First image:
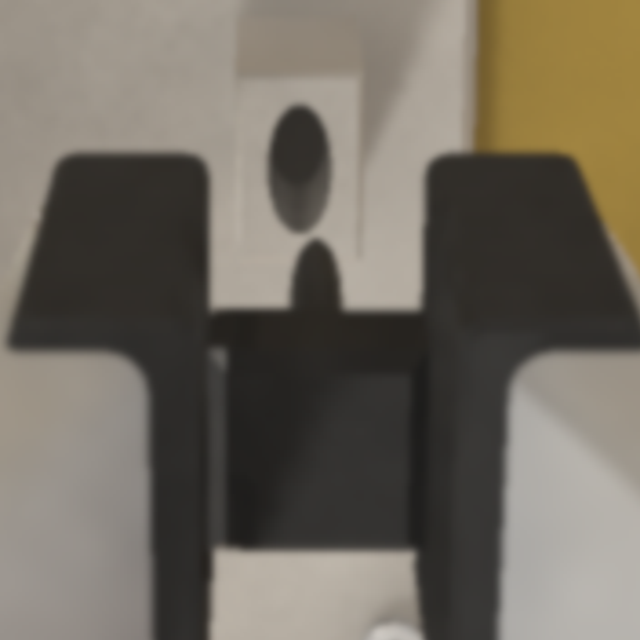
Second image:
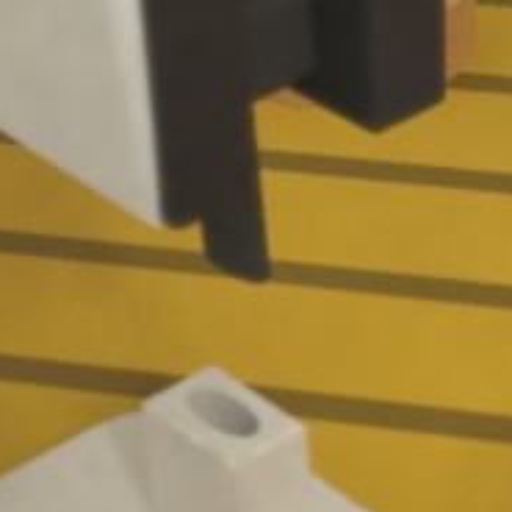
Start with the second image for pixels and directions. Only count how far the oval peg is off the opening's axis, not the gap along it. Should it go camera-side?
No.

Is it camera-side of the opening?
Yes.

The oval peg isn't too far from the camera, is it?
No, it isn't.

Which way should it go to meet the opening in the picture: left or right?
Left
